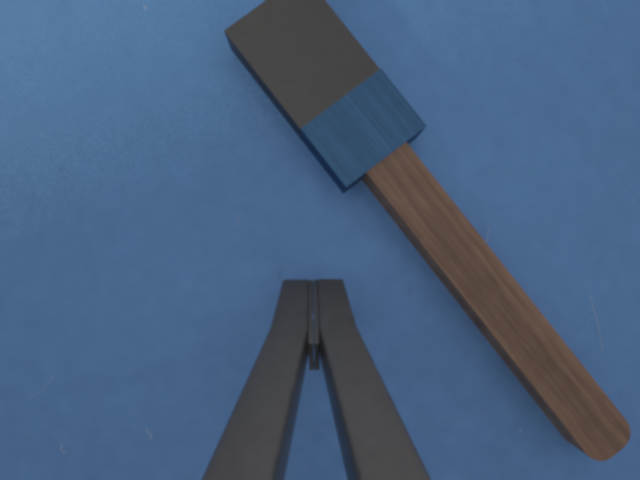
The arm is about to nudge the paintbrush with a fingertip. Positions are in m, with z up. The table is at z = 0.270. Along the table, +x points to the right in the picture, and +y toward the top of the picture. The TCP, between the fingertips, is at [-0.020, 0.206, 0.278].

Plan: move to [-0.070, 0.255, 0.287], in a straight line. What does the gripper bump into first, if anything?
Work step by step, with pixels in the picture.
Path of the gripper's tip: [313, 292] to [161, 148]
Height above the table: 0.008 m to 0.017 m
Nothing is in the way.
Answer: Nothing
